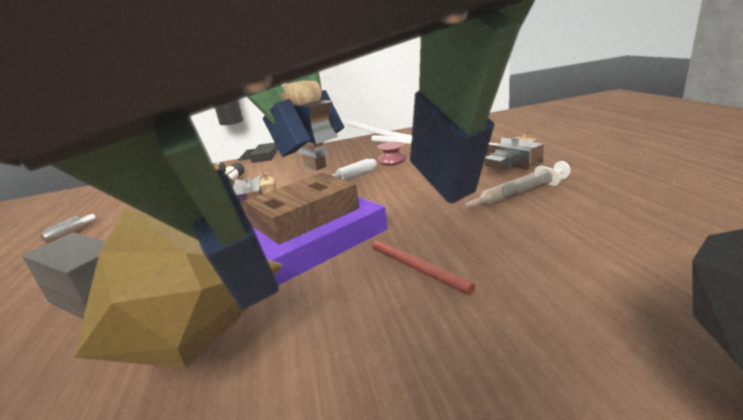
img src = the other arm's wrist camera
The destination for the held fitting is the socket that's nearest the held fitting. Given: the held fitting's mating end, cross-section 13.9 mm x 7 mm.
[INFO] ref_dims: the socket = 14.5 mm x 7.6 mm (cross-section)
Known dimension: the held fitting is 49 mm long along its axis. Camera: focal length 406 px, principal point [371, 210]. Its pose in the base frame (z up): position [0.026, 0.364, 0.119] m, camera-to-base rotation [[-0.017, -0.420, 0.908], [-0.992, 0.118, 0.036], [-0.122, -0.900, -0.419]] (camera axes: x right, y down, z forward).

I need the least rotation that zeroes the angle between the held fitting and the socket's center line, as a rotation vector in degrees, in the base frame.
[0, 0, 0]
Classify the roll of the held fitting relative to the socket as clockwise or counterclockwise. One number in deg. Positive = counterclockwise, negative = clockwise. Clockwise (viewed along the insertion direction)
0
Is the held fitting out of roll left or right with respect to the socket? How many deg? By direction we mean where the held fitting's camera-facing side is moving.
0°
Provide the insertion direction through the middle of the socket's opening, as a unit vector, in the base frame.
[0.00, 0.00, -1.00]
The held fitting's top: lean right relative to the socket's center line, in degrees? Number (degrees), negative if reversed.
0
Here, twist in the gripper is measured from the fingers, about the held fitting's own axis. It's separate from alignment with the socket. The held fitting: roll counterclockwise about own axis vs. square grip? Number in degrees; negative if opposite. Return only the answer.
-8
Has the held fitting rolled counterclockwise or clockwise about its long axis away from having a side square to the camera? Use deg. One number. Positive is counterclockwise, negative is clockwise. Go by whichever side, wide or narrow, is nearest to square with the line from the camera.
+29
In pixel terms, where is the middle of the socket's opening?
[318, 186]
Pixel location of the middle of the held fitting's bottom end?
[315, 166]
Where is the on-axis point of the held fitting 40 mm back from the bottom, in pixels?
[302, 99]
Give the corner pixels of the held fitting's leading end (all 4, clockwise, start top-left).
[305, 166], [314, 163], [326, 167], [316, 170]
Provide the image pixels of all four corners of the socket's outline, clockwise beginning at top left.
[307, 185], [317, 181], [330, 186], [320, 190]
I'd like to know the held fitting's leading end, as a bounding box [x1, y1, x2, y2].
[305, 163, 326, 170]
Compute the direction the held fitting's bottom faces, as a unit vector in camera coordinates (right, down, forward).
[0.12, 0.90, 0.42]
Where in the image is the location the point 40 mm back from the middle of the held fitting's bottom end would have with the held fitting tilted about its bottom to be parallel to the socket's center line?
[302, 99]
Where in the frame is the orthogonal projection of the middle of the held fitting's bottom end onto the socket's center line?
[315, 166]
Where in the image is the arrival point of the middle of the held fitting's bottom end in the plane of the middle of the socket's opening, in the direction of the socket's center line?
[319, 186]
